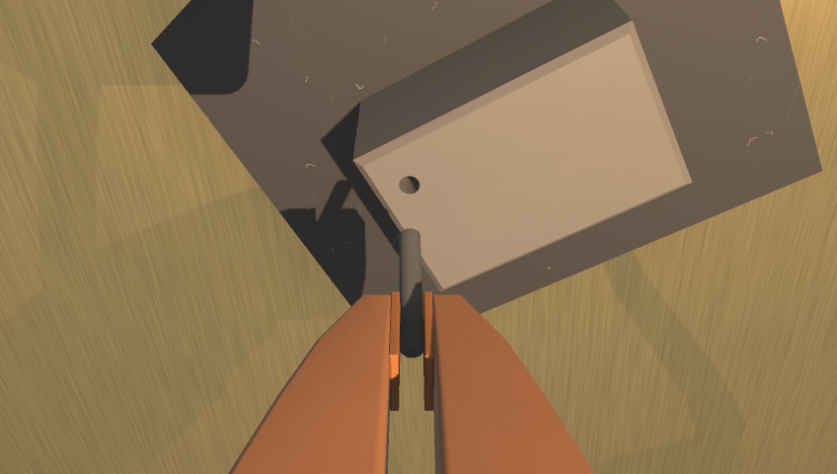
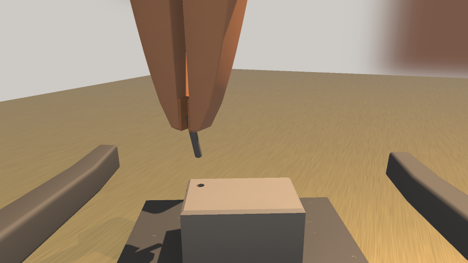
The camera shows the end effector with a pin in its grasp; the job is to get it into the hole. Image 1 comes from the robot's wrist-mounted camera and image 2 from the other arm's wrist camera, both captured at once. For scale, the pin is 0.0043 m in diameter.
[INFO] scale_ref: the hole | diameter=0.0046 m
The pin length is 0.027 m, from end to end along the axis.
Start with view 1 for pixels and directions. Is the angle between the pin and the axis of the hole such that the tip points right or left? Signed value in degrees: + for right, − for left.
-1
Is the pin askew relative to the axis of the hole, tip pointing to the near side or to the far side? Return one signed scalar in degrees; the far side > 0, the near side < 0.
-18
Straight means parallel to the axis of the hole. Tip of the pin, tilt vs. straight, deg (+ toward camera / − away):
18°
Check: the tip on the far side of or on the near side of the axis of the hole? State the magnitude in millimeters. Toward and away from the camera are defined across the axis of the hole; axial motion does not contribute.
far side, 1 mm
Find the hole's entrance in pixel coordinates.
[409, 185]
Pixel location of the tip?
[409, 233]
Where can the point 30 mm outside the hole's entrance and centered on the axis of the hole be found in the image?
[410, 264]
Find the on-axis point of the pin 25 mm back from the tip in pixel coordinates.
[412, 341]
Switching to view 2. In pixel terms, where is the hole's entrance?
[200, 185]
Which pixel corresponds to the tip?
[198, 156]
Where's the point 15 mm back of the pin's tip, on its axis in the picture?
[193, 134]
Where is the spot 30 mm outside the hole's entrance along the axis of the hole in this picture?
[198, 137]
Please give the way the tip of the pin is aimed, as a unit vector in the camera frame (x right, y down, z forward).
[0.13, 0.83, 0.54]
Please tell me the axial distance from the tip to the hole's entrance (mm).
19 mm
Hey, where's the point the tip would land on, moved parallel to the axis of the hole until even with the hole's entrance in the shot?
[199, 185]
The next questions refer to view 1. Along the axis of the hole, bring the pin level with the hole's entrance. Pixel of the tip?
[409, 187]
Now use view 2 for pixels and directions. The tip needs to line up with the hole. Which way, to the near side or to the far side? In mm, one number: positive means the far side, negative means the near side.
0
